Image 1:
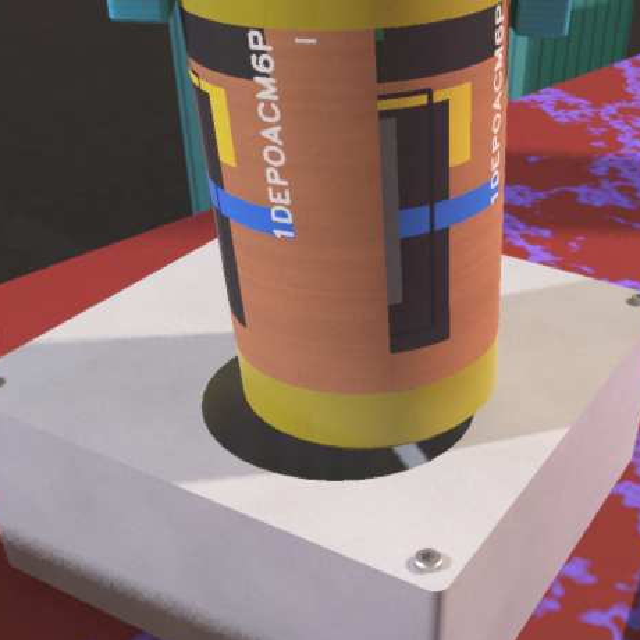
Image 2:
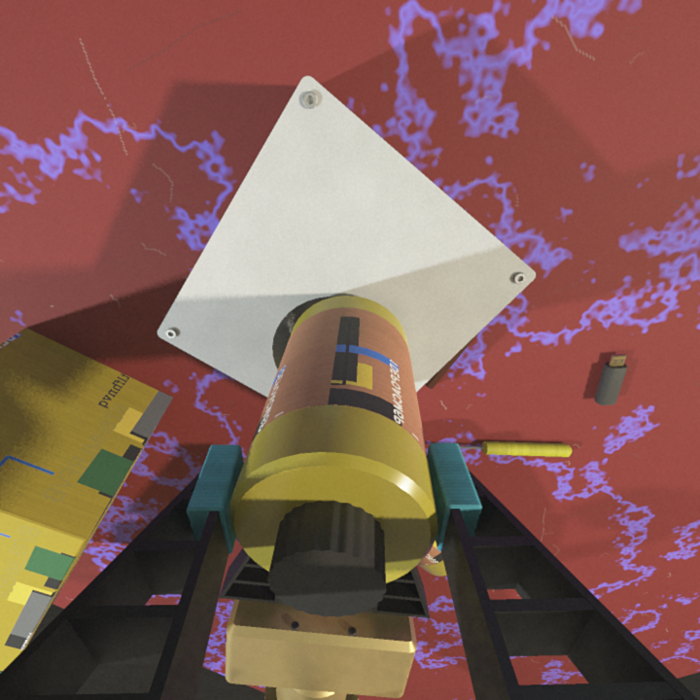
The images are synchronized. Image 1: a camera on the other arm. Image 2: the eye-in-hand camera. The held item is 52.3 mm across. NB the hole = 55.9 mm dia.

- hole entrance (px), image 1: (340, 397)
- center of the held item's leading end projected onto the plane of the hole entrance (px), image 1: (371, 386)
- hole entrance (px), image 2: (333, 353)

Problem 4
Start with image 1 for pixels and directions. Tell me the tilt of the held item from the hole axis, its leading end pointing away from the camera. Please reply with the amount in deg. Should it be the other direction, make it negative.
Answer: 0
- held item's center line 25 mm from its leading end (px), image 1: (363, 269)
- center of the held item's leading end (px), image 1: (371, 380)

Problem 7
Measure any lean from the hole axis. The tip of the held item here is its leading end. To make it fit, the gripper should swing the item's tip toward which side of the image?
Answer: Left

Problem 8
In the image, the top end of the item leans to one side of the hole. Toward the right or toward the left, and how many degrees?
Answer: Toward the left, 3°

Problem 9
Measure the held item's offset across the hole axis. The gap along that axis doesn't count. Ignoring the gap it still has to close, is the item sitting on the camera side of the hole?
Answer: No

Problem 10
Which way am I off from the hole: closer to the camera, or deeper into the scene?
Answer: Deeper into the scene.
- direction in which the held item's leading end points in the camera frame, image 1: [0.01, 0.77, 0.64]

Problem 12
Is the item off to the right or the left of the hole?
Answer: It's off to the right.
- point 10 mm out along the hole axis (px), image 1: (339, 354)
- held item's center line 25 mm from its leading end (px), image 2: (345, 380)
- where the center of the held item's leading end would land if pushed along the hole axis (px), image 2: (348, 346)
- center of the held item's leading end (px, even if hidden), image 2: (348, 348)

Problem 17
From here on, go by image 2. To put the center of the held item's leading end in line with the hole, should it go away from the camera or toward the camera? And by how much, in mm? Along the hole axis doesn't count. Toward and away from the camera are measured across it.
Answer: 3.7 mm away
